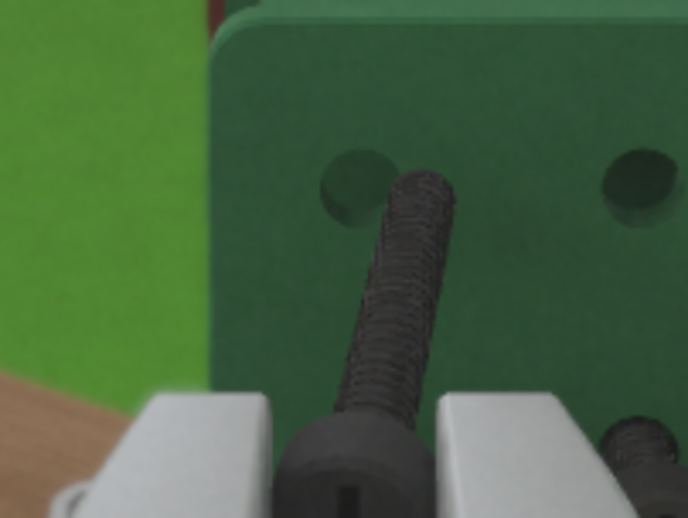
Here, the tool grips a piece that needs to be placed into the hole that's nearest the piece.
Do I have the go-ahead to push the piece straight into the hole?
No. Tilt the piece's tail end 8° right and 7° closer to the camera, pivoting on its tip. Move the piece 4.4 mm left. Then push it straight in.
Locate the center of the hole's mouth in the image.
(361, 189)
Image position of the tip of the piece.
(422, 198)
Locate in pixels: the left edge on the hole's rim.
(319, 191)
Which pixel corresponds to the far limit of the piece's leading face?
(424, 228)
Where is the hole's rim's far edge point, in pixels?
(363, 229)
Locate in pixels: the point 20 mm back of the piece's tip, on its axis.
(390, 346)
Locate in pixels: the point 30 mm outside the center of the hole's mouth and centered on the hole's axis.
(363, 362)
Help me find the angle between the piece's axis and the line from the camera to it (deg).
28
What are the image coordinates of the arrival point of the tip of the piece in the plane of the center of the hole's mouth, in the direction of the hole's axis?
(421, 181)
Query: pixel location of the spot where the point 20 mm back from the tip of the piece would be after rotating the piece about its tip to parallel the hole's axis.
(432, 310)
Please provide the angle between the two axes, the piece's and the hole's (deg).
11
